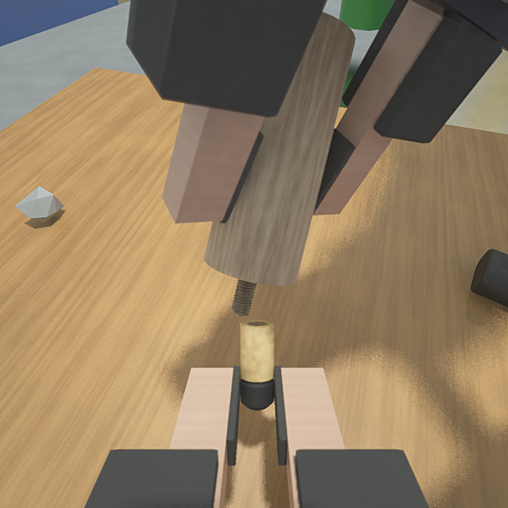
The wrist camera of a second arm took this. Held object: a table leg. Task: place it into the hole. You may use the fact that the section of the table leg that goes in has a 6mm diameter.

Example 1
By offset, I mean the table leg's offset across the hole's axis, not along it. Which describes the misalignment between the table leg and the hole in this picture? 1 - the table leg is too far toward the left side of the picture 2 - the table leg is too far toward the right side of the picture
1
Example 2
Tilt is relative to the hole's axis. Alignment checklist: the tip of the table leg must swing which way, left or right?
right
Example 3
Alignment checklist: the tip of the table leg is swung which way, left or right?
left
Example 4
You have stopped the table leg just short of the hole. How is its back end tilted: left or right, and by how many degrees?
Right, 13°
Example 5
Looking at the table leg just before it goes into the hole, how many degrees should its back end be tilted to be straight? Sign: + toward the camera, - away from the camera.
-13°
